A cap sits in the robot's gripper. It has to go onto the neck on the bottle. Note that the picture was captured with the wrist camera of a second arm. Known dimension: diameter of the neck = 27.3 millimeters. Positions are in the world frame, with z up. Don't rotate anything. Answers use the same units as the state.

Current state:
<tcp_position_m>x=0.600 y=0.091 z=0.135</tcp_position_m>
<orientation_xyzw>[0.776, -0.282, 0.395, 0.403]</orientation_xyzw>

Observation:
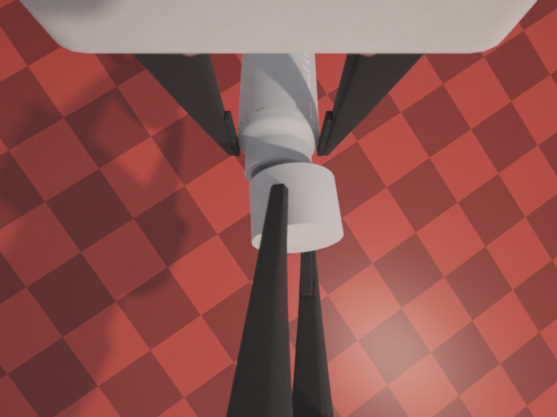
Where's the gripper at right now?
x=0.600 y=0.091 z=0.135
